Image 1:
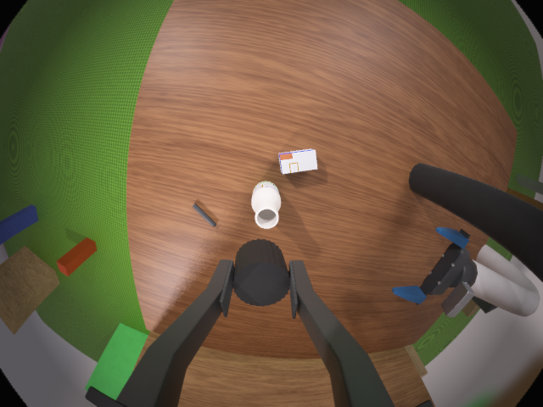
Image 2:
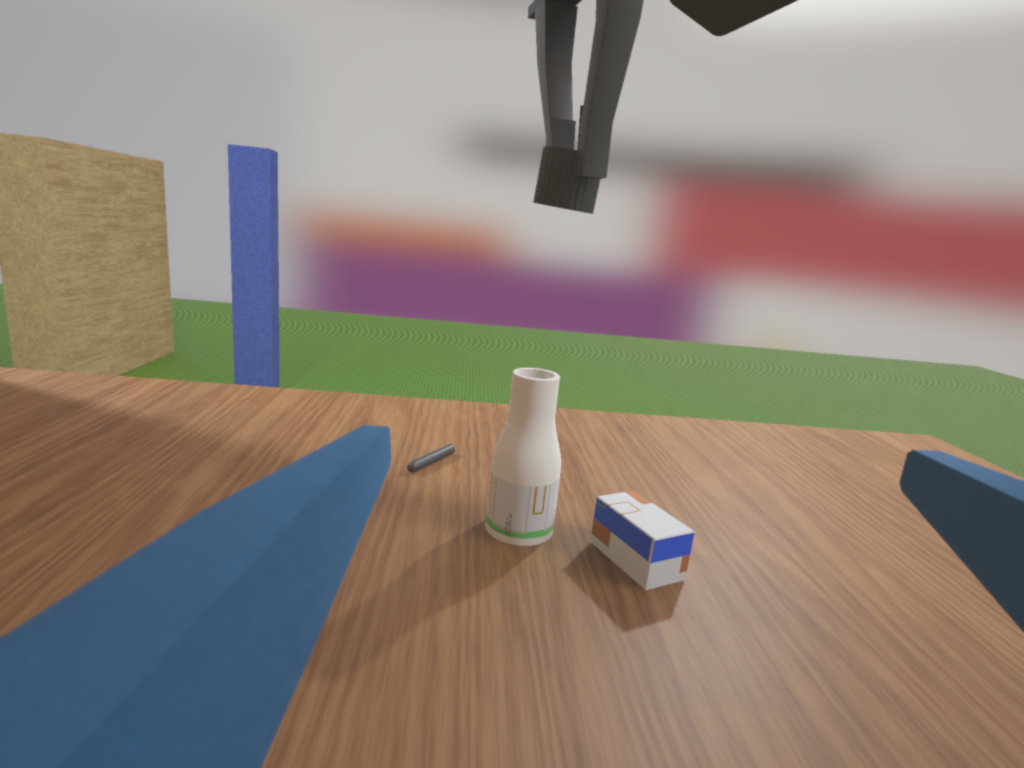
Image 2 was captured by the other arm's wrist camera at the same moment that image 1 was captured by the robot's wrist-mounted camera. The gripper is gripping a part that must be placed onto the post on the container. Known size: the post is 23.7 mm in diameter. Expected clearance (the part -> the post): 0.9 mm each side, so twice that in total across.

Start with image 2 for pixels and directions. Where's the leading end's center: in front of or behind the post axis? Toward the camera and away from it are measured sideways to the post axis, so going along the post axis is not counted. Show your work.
Image 2: leading end at (562, 208), post at (536, 373)
Image 1: leading end at (259, 260), post at (266, 218)
Let g be the gap along the axis, d the offset away from image 2's camera, and s the offset to the right in image 2
s ≈ 3.9 mm
In image 2 it looks 79.6 mm out along the axis: 0.97 g + 0.24 d = 79.6
In image 1 it looks -5.7 mm across the axis (right is positive): -0.91 d + 0.42 s = -5.7
Solving: g = 80.1 mm, d = 8.1 mm
Answer: behind
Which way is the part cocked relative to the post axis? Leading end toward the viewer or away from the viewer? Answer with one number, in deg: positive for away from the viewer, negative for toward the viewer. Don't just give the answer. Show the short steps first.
If it were straight, the part would be seen about 92° from end-on
It's seen about 90° from end-on
Its tail end leans 92 - 90 = 2° toward the viewer, so its leading end points away from the viewer
Answer: +2
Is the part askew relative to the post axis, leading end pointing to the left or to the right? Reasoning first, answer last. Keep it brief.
Leading end at (562, 208)
20 mm back along its center line: (571, 164)
If it were straight, that would be at (568, 164)
The difference has a component of 3.7 px to the right
At about 2.14 px/mm, that's 3.7 / 2.14 = 1.7 mm
Its tail end leans asin(1.7 / 20) = 5° that way, so its leading end points to the left
Answer: left
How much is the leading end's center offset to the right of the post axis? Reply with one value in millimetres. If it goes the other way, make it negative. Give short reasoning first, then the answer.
Leading end at (562, 208), post at (536, 373)
Gap along the axis ≈ 80.0 mm
Pushed straight on, it lands at (544, 370)
Its miss has a component of 7.7 px to the right
Scale that way ≈ 1.98 px/mm
Offset = 7.7 / 1.98 = 3.9 mm
Answer: +3.9
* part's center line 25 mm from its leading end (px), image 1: (262, 286)
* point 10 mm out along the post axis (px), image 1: (267, 222)
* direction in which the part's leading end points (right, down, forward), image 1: [-0.10, -0.26, 0.96]
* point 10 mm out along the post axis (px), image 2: (538, 354)
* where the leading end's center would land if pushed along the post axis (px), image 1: (260, 212)
